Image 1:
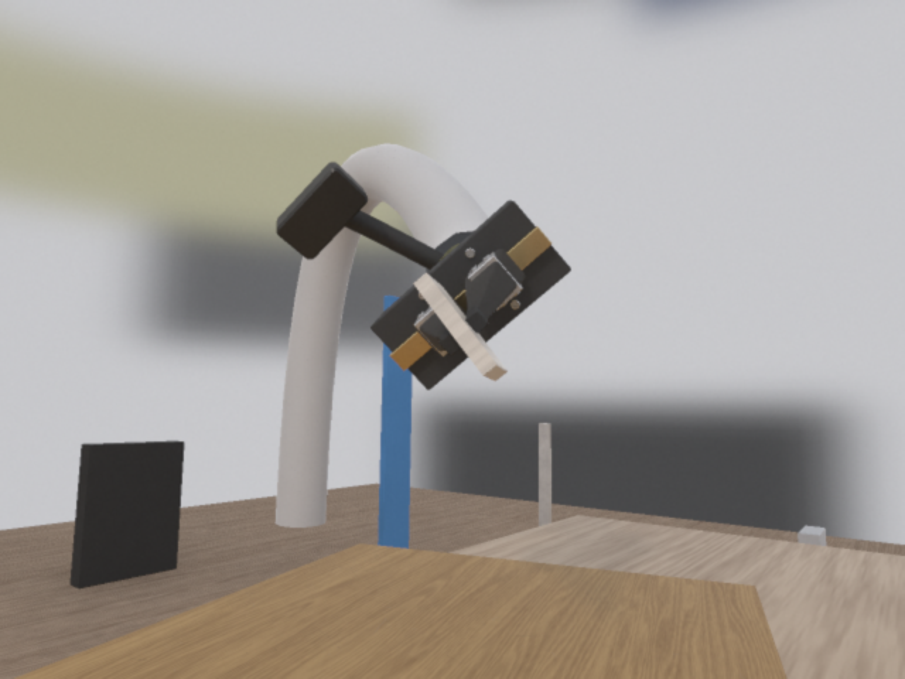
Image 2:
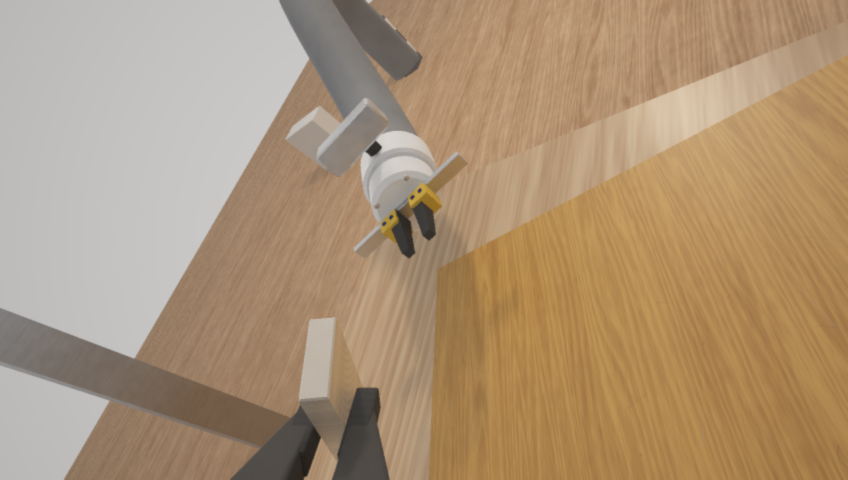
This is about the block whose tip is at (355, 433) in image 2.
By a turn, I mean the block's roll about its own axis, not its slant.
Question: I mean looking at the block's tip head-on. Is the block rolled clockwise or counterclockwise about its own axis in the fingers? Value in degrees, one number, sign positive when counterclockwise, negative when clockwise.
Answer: -5
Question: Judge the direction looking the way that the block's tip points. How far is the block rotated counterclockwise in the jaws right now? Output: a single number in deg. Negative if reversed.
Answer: 5
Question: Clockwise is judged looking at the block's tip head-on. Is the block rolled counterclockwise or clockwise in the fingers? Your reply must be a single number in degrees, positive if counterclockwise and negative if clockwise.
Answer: -5
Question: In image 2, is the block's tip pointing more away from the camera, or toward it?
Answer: away
